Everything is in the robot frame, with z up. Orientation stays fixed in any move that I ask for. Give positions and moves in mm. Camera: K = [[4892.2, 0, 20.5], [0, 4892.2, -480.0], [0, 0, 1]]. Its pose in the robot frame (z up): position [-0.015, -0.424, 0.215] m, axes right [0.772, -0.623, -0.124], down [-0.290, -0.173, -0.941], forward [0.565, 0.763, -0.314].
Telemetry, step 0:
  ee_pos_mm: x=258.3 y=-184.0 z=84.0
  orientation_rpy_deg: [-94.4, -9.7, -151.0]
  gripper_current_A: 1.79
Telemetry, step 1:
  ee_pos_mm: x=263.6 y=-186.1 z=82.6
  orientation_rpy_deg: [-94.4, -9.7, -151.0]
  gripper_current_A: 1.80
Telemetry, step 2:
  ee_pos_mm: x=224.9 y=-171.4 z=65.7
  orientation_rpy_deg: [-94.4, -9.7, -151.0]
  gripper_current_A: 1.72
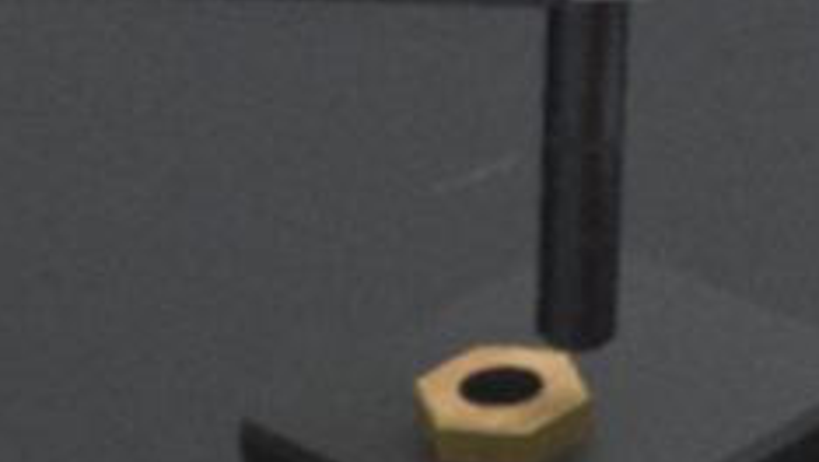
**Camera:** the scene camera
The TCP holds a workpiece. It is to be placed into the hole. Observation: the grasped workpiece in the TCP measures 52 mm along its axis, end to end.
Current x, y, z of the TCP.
x=224.9 y=-171.4 z=65.7
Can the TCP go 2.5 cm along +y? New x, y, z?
x=224.9 y=-146.4 z=65.7
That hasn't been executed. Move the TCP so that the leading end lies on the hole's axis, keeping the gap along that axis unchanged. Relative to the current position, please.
x=-3.6 y=5.3 z=0.0
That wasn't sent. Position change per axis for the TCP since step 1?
x=-38.7 y=14.7 z=-16.9
